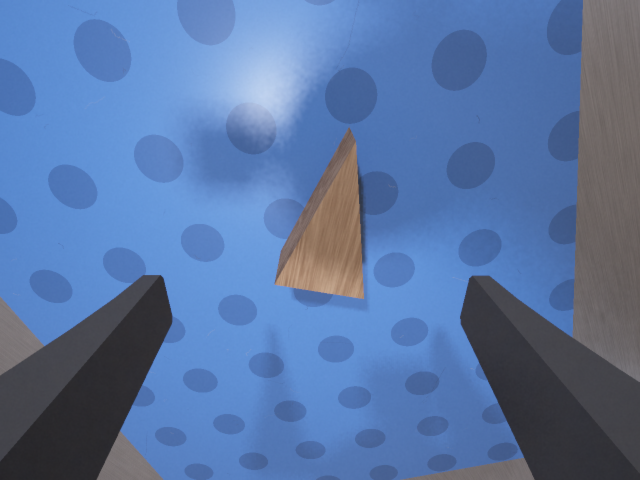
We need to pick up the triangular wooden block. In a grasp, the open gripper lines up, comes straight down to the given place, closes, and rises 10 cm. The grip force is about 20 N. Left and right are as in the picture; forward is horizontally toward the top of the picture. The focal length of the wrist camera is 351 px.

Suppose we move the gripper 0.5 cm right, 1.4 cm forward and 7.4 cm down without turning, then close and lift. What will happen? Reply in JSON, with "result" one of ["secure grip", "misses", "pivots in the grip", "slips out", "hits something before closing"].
{"result": "secure grip"}

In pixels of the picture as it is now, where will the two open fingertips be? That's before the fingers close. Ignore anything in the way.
(234, 174) and (420, 174)

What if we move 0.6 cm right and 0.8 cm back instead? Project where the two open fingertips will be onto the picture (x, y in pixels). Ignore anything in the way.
(192, 318) and (478, 319)

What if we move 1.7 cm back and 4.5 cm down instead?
(216, 265) and (417, 266)
